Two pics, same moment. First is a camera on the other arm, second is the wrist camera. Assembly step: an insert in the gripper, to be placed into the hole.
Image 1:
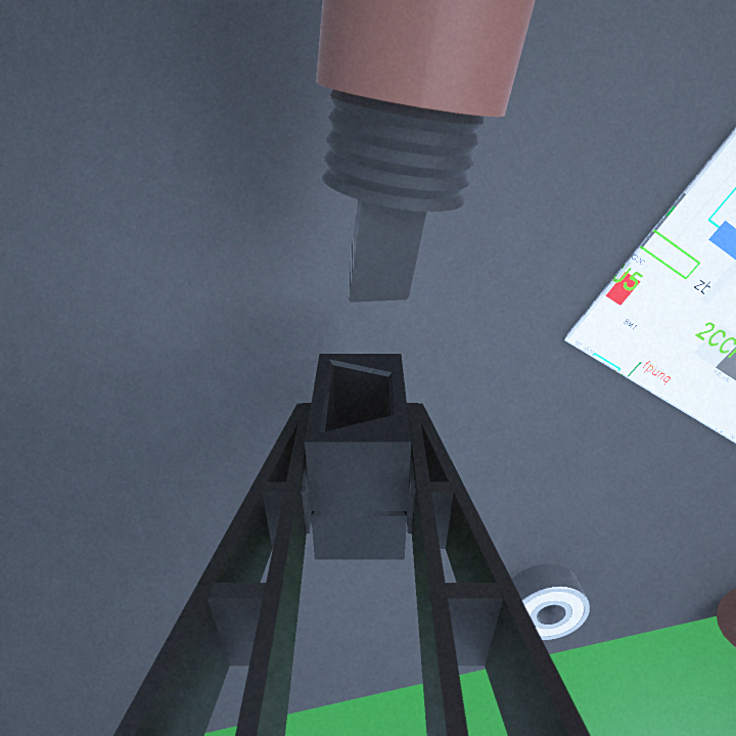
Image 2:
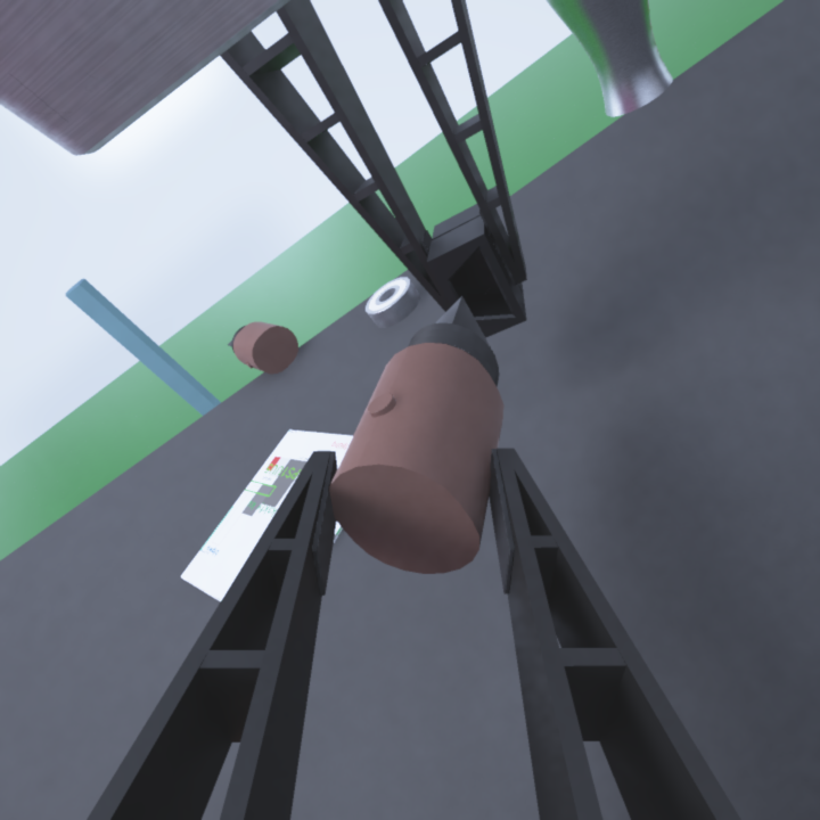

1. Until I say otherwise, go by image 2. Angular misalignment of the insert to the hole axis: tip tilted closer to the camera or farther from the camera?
Closer
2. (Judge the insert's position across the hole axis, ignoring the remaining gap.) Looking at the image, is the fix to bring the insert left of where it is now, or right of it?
The fix is to bring it right.
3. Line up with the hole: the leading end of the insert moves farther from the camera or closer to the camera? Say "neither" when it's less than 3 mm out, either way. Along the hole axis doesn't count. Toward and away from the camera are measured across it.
neither
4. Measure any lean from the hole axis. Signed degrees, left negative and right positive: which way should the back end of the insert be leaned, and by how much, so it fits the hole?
+8°
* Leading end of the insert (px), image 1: [377, 282]
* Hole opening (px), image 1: [359, 392]
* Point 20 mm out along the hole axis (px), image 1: [358, 301]
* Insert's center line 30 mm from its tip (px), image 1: [410, 89]
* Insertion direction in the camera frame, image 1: [0.00, 0.85, 0.52]
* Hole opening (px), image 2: [478, 292]
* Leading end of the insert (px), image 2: [463, 332]
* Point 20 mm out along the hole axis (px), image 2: [477, 323]
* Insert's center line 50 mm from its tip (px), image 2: [422, 460]
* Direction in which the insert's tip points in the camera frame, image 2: [0.24, -0.64, 0.73]
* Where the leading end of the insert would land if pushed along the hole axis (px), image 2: [466, 293]
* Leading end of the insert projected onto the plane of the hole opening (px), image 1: [376, 395]
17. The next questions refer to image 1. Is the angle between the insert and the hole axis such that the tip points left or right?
Left
